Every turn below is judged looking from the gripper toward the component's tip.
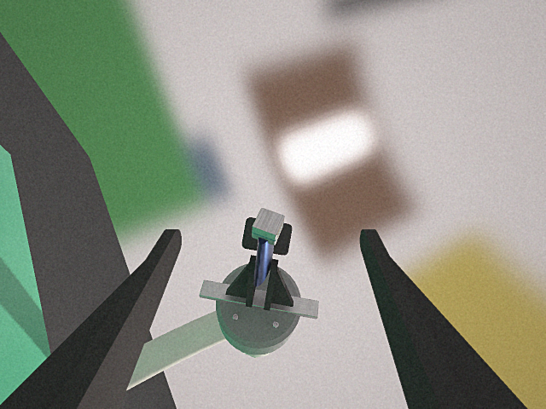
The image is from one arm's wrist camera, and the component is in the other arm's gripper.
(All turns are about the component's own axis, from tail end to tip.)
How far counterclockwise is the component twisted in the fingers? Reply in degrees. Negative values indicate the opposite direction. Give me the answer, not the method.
+11
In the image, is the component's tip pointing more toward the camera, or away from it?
toward
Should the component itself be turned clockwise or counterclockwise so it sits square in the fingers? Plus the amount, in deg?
clockwise, 11°
